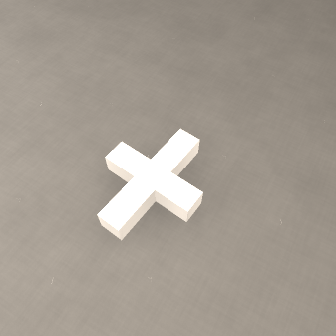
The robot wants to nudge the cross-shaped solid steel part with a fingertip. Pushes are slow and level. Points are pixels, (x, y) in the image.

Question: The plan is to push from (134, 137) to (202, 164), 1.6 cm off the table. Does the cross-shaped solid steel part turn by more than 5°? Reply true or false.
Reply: true
